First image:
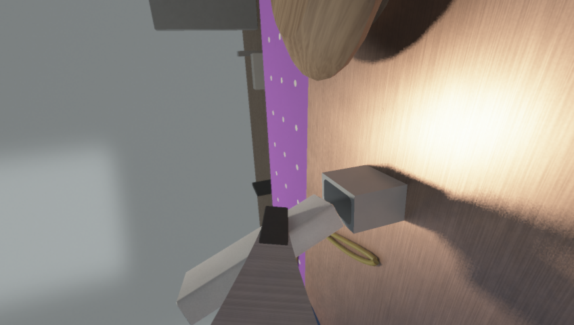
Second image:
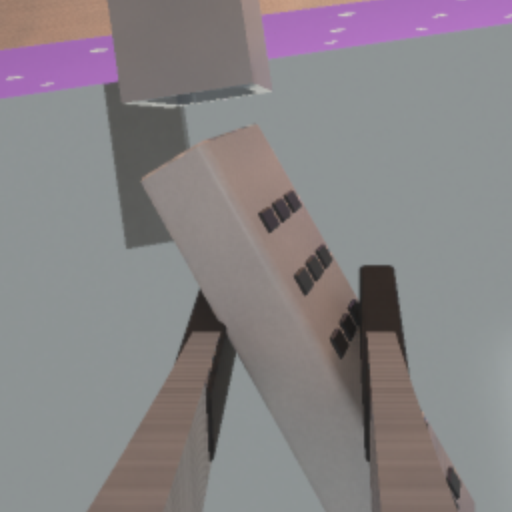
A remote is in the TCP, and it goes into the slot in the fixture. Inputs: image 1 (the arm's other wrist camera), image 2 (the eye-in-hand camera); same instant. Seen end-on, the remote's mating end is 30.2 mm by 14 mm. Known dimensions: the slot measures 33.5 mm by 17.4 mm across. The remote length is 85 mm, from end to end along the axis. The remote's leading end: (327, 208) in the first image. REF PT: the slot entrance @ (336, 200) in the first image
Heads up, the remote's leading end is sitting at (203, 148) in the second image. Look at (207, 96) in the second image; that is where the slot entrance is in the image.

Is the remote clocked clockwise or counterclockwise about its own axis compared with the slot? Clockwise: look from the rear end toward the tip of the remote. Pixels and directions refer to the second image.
counterclockwise
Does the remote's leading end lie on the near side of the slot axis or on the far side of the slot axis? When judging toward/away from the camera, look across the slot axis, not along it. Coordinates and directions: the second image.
near side
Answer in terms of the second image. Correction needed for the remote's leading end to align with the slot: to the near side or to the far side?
far side
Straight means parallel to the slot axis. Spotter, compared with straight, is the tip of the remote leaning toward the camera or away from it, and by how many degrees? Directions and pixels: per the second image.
Away from the camera, 5°
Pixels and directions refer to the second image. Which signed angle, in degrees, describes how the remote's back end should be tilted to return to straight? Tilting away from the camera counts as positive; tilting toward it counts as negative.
+5°
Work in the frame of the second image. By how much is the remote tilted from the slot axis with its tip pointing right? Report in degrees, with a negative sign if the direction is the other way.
-21
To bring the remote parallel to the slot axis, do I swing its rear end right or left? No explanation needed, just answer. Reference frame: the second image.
left
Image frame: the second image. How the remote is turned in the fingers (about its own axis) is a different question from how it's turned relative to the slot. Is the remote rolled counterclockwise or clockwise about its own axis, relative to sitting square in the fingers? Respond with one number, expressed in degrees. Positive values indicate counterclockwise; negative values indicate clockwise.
14
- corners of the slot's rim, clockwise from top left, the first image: (323, 177), (351, 198), (351, 226), (324, 201)
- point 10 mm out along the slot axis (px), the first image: (321, 203)
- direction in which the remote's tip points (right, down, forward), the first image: [0.85, -0.49, 0.16]
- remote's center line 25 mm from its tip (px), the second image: (270, 267)
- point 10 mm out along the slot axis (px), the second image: (214, 147)
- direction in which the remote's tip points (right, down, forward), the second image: [-0.51, -0.86, 0.06]
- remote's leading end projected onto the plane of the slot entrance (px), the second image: (195, 96)
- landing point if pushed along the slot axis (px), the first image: (343, 205)
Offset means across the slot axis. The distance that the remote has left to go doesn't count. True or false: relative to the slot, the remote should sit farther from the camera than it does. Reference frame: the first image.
True
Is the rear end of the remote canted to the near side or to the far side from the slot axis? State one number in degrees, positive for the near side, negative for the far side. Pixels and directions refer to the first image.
-10
